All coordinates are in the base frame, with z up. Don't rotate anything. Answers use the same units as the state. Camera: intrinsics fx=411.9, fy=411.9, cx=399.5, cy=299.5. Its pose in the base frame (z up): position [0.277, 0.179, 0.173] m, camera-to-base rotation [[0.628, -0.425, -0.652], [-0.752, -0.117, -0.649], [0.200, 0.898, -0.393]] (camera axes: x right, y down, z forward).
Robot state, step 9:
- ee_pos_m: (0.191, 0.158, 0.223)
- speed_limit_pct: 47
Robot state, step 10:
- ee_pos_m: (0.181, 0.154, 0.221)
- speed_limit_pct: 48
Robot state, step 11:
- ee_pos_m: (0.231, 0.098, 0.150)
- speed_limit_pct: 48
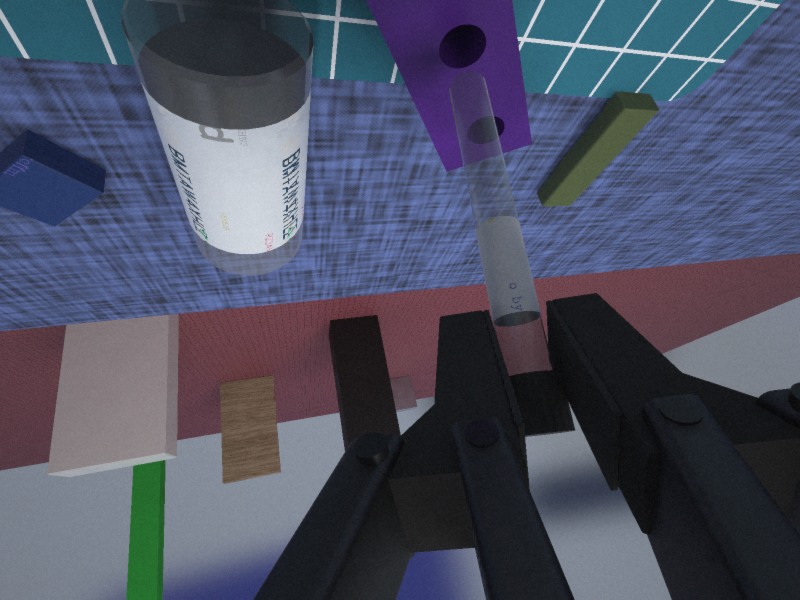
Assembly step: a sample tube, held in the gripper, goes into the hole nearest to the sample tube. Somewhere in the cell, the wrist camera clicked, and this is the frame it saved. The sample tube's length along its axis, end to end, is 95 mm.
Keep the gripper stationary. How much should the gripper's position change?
(0.000, 0.000, 0.000)
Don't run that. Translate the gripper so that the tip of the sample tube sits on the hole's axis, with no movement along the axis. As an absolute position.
(0.233, 0.099, 0.150)
